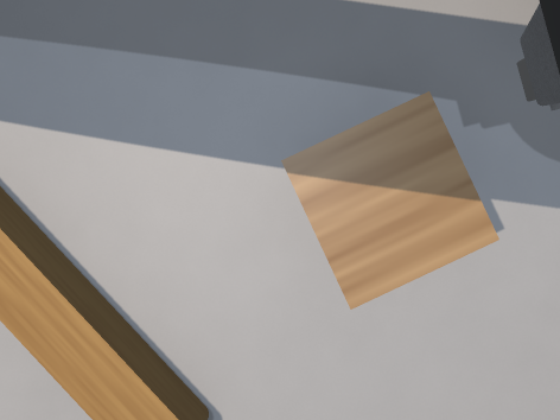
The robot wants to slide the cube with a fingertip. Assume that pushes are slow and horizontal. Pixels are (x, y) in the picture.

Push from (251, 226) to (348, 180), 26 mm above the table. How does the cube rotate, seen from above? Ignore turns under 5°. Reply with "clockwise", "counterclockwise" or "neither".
clockwise

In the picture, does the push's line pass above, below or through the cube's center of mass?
Above it

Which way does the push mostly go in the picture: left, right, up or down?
right
